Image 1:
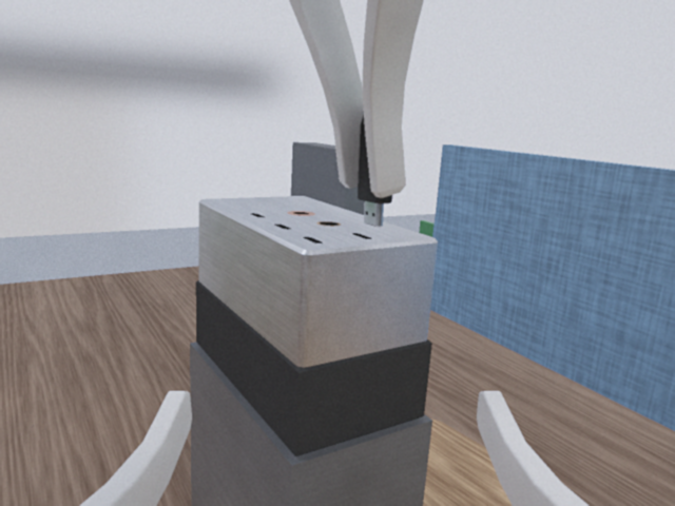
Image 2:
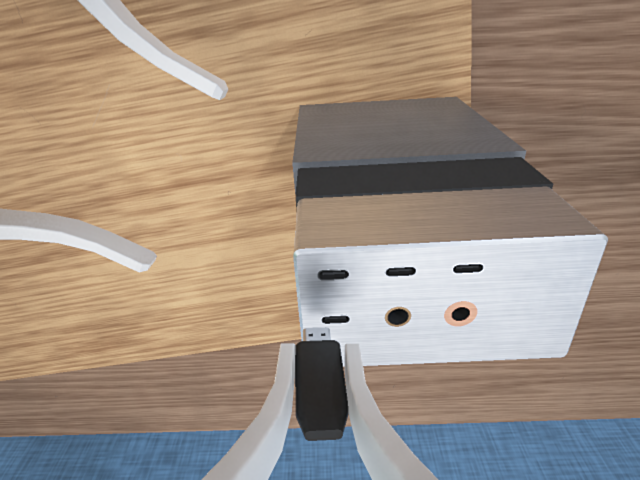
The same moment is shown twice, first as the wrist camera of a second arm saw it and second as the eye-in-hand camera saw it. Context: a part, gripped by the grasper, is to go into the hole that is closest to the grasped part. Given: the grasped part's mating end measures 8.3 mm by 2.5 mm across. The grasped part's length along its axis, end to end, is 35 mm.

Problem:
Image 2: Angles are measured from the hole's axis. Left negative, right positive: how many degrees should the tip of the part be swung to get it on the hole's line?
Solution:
3°
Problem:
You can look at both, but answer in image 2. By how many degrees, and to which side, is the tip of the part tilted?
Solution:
3° to the left
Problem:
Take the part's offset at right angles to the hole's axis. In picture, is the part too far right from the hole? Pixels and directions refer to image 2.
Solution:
No
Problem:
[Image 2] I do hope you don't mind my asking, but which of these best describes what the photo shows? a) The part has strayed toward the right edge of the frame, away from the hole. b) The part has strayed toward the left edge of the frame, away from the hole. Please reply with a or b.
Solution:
b
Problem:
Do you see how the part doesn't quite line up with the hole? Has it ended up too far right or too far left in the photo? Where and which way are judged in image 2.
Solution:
It's ended up too far left.
